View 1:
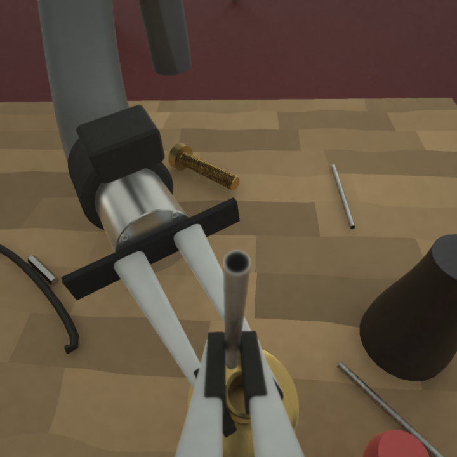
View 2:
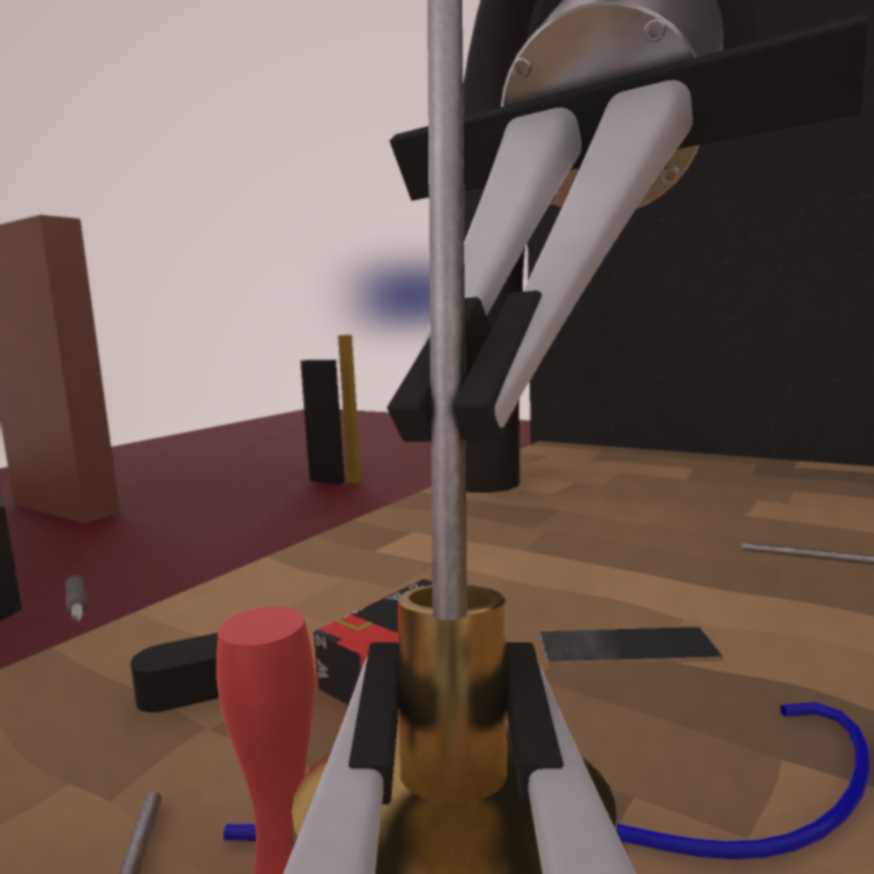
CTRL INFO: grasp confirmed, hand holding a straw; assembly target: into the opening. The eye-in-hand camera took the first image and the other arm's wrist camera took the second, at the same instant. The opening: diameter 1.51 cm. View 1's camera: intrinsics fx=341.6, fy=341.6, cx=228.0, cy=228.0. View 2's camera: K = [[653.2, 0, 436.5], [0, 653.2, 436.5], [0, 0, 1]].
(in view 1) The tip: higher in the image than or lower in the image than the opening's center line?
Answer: Higher

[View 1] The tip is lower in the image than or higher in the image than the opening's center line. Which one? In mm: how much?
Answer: Higher, 12 mm

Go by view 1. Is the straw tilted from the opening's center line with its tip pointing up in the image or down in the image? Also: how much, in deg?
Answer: 0 deg

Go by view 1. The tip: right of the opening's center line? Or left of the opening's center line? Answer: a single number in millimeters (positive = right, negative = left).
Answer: -6
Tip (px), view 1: (231, 362)
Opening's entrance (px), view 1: (246, 393)
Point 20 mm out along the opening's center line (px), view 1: (249, 386)
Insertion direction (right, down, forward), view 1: [0.00, 0.54, 0.84]
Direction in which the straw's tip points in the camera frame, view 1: [0.00, 0.54, 0.84]
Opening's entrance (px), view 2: (451, 596)
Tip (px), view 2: (450, 614)
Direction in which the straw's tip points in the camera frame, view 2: [0.01, 1.00, 0.02]
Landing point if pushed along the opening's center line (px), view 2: (450, 619)
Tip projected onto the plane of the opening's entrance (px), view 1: (231, 363)
